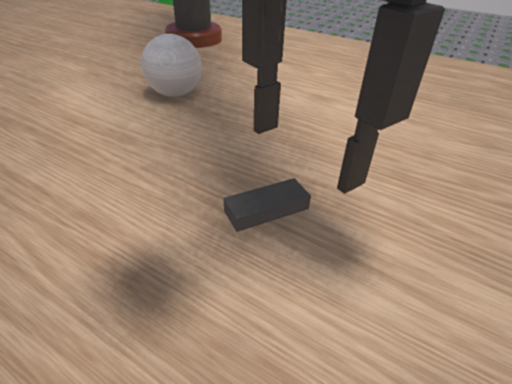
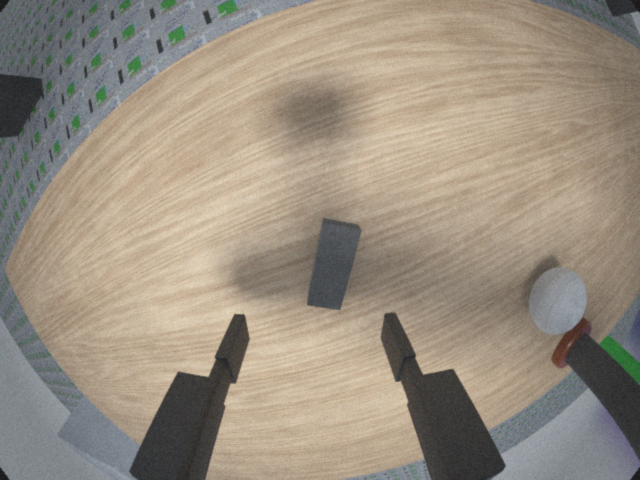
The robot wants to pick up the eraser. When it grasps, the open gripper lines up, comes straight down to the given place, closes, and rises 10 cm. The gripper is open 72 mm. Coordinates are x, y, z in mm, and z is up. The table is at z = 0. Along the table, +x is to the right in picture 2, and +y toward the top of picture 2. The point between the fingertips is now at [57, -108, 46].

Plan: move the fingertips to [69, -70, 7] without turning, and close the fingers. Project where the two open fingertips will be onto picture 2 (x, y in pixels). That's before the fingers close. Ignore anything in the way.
[275, 236] and [392, 235]

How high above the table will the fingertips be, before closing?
7 mm

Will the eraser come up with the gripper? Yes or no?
Yes

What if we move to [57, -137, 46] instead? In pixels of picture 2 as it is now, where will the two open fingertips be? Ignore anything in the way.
[255, 363] and [375, 361]

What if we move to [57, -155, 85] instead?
[249, 432] and [383, 430]
